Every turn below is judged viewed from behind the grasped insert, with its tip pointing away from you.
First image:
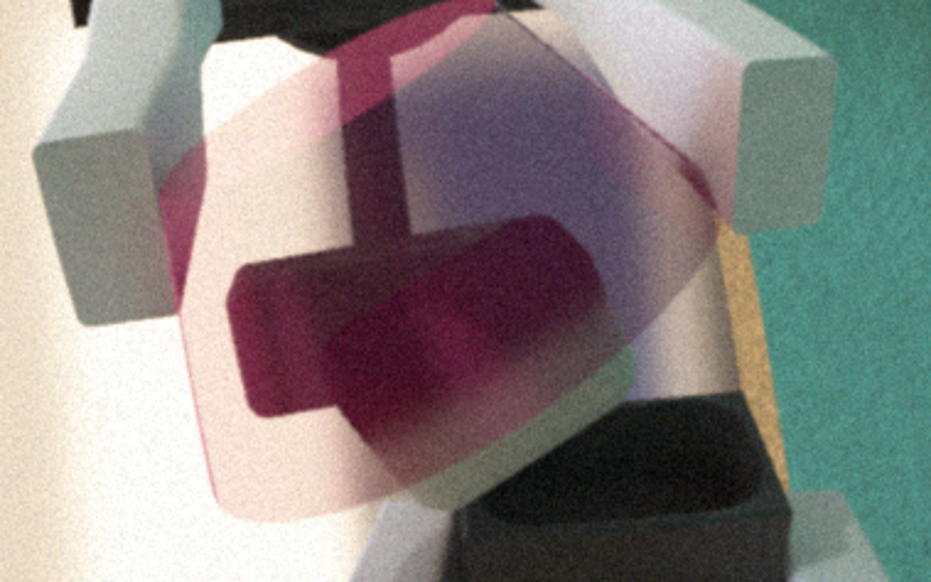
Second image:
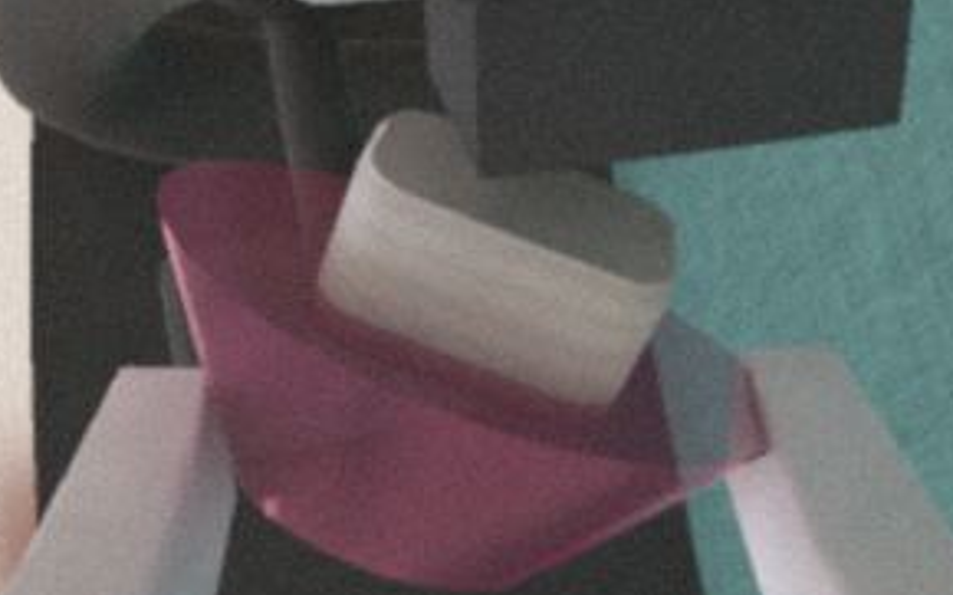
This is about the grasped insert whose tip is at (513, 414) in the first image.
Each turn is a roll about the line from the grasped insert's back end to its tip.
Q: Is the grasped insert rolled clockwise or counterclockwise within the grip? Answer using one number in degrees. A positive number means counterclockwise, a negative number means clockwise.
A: 12

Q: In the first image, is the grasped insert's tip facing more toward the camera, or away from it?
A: Away
